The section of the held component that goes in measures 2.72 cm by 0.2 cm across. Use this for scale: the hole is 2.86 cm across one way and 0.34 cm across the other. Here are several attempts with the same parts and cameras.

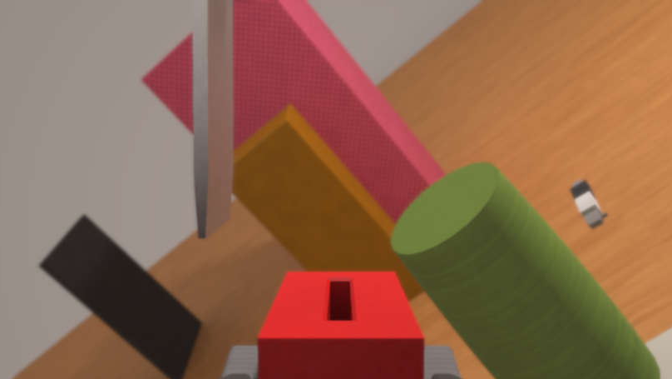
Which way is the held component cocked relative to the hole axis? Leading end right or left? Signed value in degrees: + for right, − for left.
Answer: -1
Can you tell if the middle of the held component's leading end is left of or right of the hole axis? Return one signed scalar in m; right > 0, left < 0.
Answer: -0.019

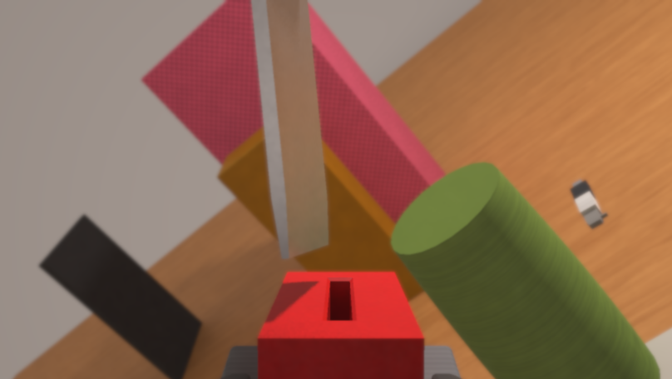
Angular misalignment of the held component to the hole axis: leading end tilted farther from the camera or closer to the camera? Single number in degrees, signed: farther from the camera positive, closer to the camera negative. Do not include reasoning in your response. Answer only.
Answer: -5
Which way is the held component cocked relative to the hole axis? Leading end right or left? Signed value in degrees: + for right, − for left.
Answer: +6
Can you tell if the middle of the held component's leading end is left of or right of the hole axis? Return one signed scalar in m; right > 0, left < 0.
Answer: -0.005

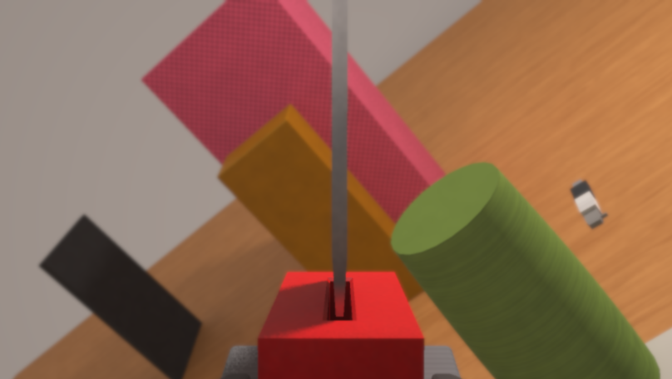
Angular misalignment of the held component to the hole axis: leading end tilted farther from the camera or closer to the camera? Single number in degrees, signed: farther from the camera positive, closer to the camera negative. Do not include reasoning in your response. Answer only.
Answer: 0
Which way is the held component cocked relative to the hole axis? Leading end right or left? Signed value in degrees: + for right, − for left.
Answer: 0
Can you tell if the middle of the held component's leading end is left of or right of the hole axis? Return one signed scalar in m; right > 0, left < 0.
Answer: 0.000
